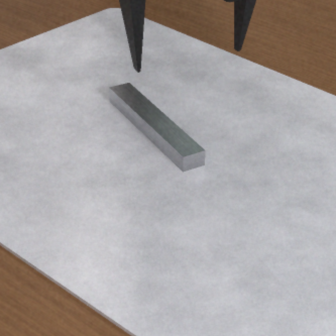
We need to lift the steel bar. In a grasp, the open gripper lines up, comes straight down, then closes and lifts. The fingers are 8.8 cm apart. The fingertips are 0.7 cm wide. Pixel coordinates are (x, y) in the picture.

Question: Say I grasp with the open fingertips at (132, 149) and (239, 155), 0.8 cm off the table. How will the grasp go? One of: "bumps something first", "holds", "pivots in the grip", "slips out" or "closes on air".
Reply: pivots in the grip
